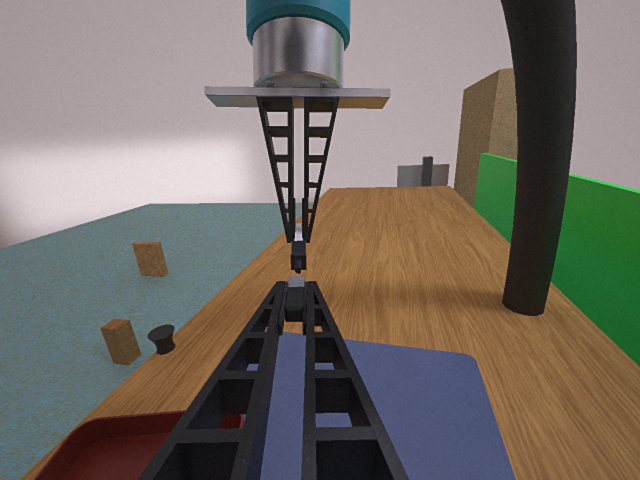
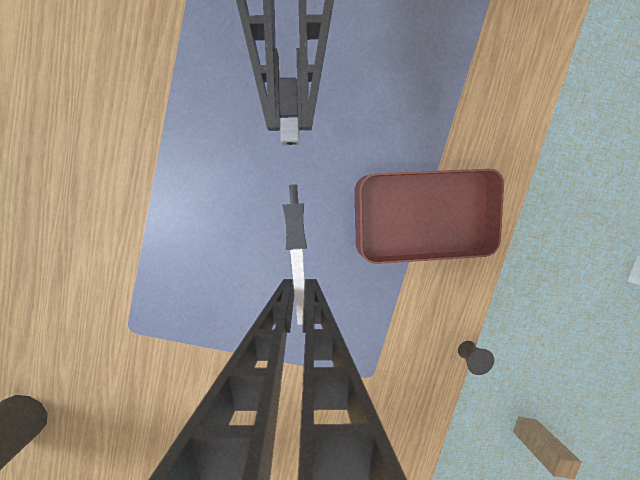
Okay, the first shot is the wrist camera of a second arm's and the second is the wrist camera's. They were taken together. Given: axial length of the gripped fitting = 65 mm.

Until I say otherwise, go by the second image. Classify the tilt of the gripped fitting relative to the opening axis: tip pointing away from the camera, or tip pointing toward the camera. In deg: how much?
Away, 2°
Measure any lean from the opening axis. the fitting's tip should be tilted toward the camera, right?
yes
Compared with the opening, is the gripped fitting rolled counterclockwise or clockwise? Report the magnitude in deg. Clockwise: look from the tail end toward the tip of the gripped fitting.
Hard to tell from this view: somewhere between 26° clockwise and 4° counterclockwise. A closer look or another angle would help.
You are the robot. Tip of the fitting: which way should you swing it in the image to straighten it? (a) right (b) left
a
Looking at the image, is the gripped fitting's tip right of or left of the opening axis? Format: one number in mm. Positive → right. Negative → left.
0.2
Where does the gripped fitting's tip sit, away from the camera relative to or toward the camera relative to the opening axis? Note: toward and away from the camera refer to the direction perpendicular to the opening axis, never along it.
Away
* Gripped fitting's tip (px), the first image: [298, 270]
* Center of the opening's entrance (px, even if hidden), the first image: [297, 283]
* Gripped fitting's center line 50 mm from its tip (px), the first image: [298, 235]
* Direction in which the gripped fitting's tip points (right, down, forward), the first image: [0.07, 0.42, -0.90]
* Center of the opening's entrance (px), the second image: [290, 143]
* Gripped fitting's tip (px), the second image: [292, 185]
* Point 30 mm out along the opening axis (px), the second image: [292, 210]
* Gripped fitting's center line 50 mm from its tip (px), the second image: [299, 290]
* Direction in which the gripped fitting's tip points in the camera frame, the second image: [-0.07, -1.00, -0.07]
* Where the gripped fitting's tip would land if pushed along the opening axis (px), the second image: [290, 144]
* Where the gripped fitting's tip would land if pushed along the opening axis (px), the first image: [297, 287]
